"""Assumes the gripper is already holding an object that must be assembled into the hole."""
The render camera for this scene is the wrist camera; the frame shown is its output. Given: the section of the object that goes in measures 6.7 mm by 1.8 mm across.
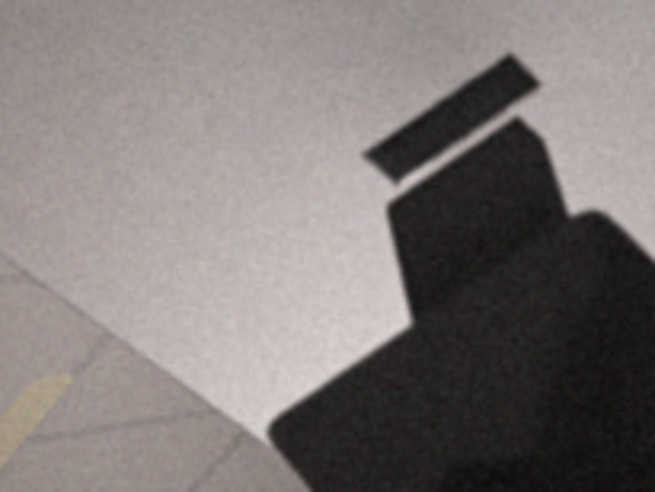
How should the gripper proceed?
It's lined up and straight, so push it straight in.
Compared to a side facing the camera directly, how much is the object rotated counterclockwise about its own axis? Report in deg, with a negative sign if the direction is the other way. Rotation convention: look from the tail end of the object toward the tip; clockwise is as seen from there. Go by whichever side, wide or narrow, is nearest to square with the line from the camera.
23
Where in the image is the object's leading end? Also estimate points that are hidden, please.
(463, 169)
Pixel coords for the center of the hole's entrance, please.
(454, 120)
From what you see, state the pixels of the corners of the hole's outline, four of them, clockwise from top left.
(363, 154), (510, 54), (543, 86), (398, 185)
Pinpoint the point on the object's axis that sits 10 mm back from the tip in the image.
(519, 367)
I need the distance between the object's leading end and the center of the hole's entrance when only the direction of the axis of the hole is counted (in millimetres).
3
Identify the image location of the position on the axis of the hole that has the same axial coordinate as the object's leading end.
(466, 164)
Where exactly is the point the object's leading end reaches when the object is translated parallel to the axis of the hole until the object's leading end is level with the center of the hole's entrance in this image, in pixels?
(451, 125)
